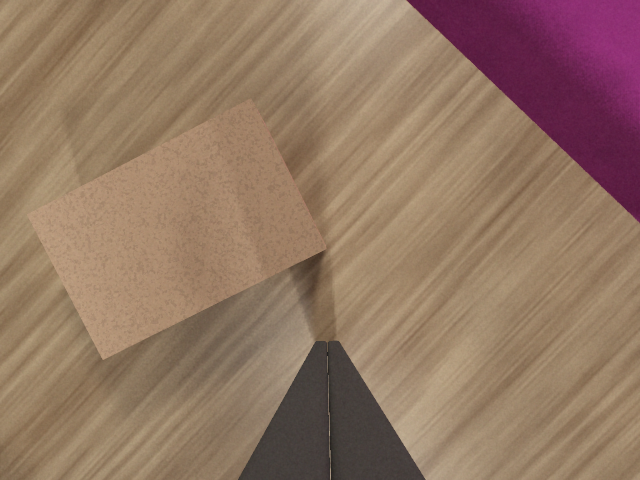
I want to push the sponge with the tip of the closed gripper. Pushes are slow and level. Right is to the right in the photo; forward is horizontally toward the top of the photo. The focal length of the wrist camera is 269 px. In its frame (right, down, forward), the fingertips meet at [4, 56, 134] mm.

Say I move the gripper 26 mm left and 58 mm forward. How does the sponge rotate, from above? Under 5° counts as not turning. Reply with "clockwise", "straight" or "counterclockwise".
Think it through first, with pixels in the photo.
The push goes from [327, 351] to [275, 234].
In the photo, it goes mostly up.
The center of mass is at [192, 231]. Projected to the push's height, it's at [203, 231].
The push's line passes right of the center of mass.
Pushing up, right of the center of mass, turns it counterclockwise.
Answer: counterclockwise

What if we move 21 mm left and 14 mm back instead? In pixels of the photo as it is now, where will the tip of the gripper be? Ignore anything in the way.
[285, 379]

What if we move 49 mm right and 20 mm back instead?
[425, 390]

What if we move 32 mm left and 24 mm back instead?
[263, 397]
